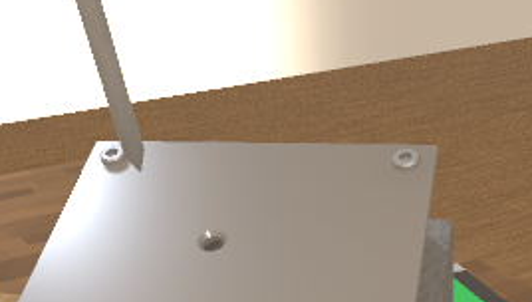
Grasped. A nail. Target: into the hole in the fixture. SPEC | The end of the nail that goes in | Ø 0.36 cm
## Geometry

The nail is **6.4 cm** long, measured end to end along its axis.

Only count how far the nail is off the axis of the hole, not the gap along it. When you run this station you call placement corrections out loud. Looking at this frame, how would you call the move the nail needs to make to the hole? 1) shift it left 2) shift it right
2

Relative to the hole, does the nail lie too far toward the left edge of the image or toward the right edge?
It lies too far toward the left edge.

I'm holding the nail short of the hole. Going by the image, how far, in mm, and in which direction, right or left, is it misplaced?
8.7 mm, left

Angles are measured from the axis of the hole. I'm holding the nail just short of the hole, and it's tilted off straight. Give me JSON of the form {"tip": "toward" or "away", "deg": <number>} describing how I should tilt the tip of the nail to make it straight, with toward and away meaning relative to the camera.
{"tip": "toward", "deg": 12.3}
